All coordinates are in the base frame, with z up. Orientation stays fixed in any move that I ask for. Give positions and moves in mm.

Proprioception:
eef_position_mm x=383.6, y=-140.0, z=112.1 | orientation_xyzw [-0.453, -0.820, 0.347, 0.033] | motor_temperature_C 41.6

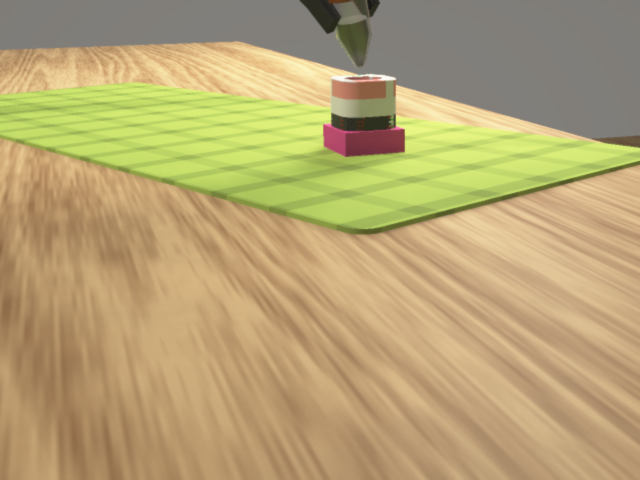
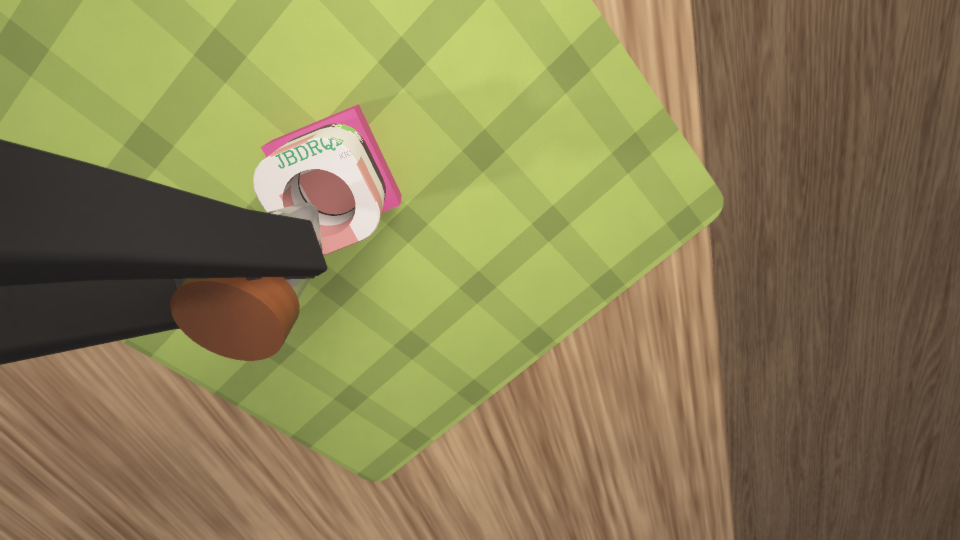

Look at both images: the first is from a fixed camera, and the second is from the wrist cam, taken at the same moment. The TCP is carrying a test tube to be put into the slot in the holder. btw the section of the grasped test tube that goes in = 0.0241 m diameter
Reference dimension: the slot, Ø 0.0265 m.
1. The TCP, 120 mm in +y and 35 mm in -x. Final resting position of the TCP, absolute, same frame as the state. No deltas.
x=348.6, y=-20.0, z=112.1
